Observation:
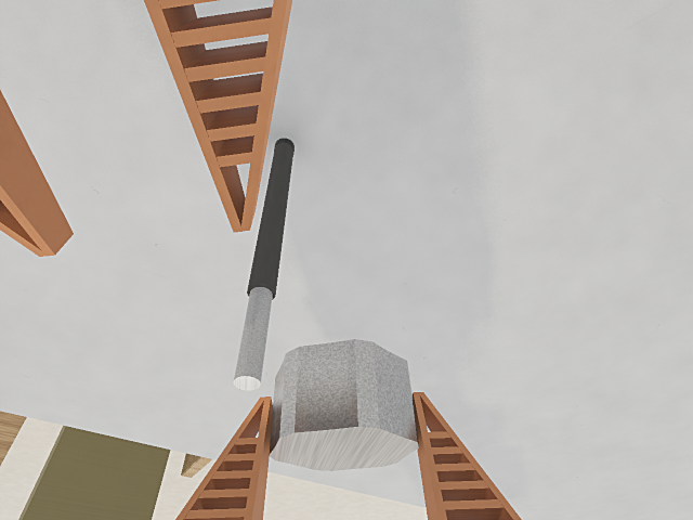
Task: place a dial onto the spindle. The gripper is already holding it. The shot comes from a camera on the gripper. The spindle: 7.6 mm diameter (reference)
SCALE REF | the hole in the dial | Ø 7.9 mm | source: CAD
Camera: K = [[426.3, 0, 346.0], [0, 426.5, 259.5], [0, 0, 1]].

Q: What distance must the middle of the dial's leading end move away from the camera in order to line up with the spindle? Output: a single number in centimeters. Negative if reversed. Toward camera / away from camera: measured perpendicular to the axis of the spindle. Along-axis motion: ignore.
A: 1.25
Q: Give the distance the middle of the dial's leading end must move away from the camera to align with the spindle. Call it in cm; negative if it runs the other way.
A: 1.25
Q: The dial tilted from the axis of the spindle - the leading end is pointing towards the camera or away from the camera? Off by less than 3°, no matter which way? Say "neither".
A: towards
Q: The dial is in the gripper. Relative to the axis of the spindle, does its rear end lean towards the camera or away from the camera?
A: away
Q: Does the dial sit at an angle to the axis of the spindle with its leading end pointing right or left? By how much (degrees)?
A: left, 1°
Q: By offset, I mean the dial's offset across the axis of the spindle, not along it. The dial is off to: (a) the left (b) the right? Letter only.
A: b
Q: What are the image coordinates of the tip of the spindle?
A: [247, 383]
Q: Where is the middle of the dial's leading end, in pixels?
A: [341, 371]
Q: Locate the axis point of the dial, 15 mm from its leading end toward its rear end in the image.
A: [342, 430]
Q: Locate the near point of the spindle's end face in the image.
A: [246, 376]
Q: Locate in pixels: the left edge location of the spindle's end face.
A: [233, 382]
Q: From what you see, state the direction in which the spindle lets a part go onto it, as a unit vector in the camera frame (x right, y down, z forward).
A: [-0.03, -0.68, 0.73]
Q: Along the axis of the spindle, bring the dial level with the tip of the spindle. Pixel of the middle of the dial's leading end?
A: [341, 362]
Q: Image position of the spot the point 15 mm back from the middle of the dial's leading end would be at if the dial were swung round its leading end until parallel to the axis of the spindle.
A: [342, 426]
